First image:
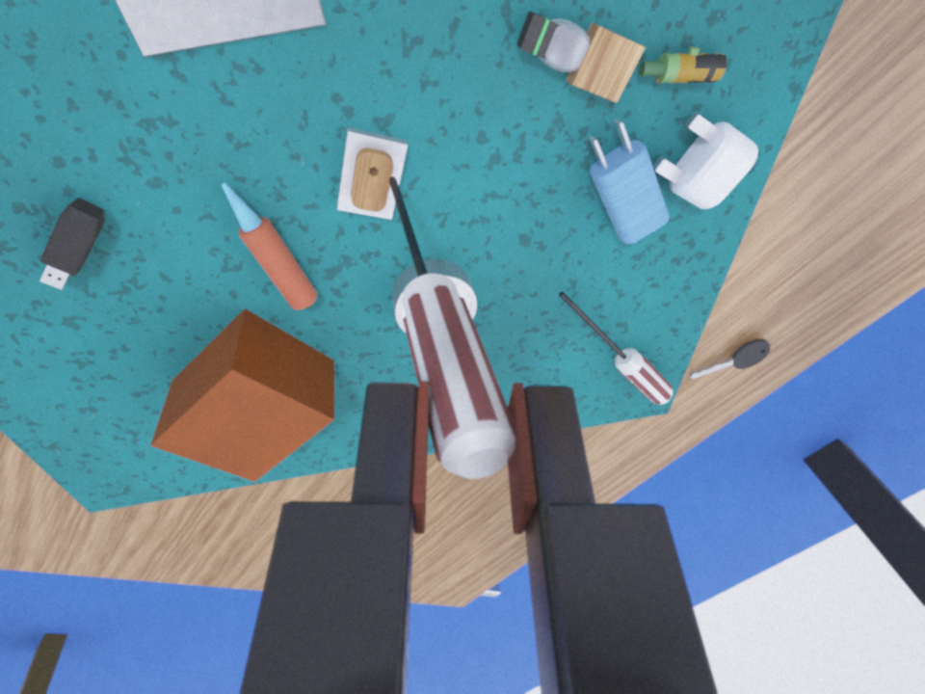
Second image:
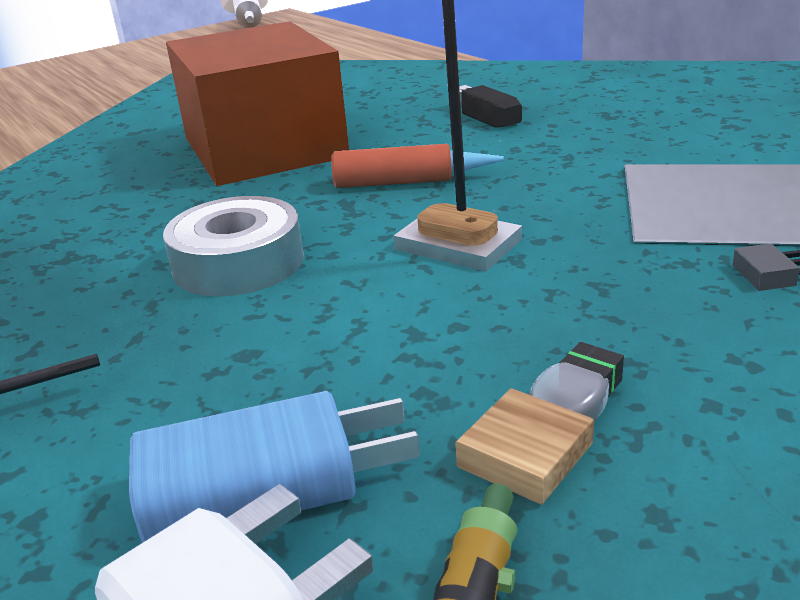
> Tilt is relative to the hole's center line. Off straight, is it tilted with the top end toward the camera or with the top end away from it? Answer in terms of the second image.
Top toward
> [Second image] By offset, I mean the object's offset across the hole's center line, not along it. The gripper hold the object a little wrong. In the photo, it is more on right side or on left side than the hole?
Left side
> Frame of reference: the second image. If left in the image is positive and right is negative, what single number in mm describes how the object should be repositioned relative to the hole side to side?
-2.9 mm
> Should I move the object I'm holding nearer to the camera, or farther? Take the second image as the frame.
I should move it farther.
